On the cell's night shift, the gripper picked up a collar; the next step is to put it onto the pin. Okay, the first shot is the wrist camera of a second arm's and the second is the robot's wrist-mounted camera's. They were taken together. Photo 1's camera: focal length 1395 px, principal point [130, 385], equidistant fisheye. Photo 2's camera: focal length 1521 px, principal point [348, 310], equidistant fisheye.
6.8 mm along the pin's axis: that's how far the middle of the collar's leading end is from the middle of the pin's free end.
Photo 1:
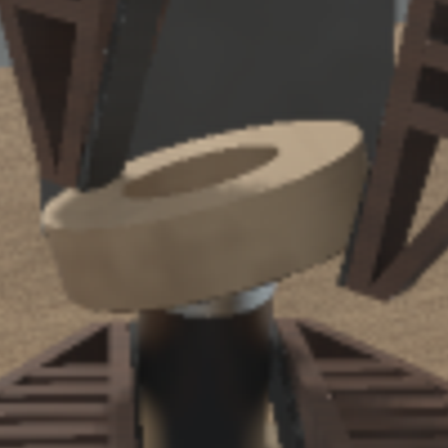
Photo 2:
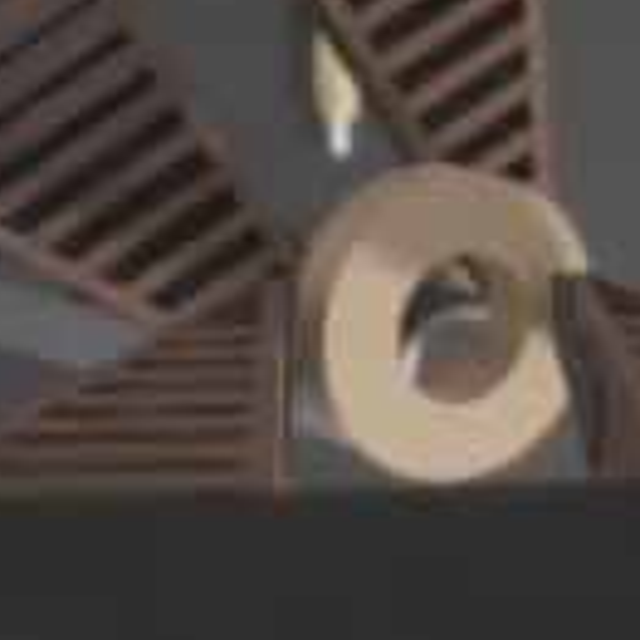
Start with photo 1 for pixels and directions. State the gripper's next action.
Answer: Tilt the collar's tail end 16.0° to the right and 11.7° toward the viewer, pivoting on its leading end. Shift the collar 1.3 mm to the left and 8.9 mm away from the viewer. Then push it straight on.

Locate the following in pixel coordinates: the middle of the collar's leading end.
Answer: [221, 249]

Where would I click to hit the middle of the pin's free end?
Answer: [205, 271]

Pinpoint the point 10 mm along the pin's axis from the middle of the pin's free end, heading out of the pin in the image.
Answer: [207, 170]

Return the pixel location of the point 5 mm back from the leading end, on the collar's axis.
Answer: [206, 193]

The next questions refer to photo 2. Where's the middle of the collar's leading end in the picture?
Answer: [425, 313]

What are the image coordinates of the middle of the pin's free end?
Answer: [467, 372]

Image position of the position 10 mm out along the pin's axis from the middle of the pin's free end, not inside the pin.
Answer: [489, 397]

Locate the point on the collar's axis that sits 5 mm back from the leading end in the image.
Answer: [453, 324]

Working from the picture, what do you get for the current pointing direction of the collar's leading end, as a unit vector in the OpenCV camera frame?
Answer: [-0.45, -0.20, 0.87]

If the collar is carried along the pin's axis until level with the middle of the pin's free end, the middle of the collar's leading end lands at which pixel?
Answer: [413, 300]

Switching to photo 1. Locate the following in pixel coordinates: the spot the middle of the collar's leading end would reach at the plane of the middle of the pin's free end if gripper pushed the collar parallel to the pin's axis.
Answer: [219, 320]

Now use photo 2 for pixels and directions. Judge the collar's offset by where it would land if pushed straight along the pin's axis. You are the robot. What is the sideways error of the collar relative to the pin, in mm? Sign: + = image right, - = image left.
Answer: -5.4 mm

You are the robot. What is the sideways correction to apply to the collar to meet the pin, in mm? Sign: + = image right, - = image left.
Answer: +5.4 mm
